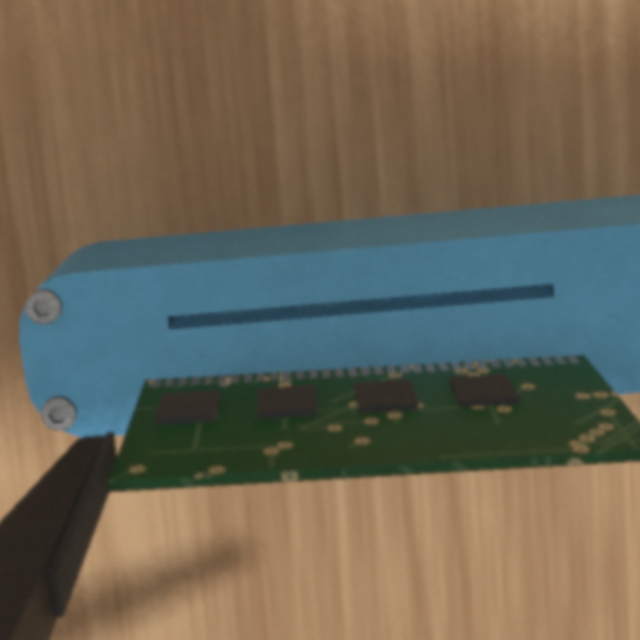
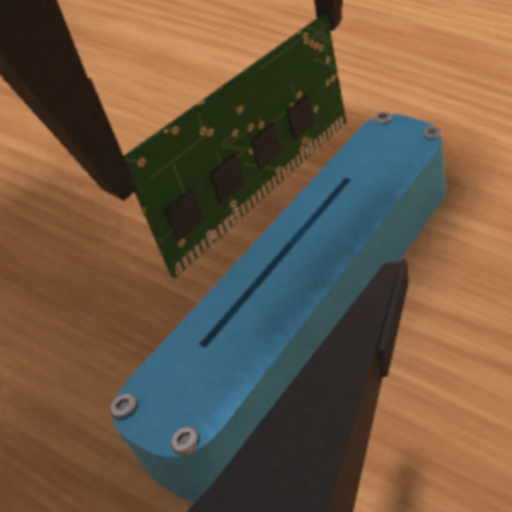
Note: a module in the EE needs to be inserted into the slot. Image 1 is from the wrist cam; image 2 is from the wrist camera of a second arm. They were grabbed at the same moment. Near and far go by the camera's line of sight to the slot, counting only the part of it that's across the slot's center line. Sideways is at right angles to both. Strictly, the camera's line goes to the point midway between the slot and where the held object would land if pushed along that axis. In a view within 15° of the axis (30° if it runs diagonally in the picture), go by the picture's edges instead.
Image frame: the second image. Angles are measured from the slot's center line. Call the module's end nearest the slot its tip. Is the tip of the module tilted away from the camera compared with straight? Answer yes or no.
no
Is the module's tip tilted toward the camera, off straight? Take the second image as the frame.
Yes.
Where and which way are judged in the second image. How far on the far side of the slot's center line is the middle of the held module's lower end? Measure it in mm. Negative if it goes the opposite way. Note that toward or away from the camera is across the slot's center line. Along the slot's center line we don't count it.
-1.9
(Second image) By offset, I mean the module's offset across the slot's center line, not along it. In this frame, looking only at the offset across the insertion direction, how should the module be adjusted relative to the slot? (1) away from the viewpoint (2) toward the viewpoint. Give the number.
1
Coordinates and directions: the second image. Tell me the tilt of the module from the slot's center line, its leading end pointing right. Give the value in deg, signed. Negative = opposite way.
-1.4
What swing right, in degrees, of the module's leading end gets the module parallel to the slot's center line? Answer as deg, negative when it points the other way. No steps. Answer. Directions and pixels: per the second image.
1.4
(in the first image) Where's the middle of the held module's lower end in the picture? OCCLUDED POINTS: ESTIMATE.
(365, 371)
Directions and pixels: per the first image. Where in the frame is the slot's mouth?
(360, 306)
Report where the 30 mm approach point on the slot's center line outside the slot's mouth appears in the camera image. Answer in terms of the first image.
(364, 361)
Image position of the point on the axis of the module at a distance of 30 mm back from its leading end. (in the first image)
(381, 446)
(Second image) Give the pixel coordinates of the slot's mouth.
(283, 253)
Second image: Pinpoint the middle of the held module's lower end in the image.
(269, 191)
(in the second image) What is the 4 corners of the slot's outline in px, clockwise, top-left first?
(344, 178), (350, 180), (206, 346), (199, 343)
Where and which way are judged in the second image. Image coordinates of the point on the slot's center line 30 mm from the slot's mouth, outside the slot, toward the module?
(260, 182)
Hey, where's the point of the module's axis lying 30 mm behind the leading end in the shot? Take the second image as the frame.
(244, 103)
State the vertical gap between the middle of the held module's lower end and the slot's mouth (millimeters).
27.5 mm
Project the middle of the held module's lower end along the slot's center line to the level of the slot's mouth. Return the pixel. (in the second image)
(289, 255)
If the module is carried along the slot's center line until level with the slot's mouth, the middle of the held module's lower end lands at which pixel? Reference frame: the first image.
(360, 319)
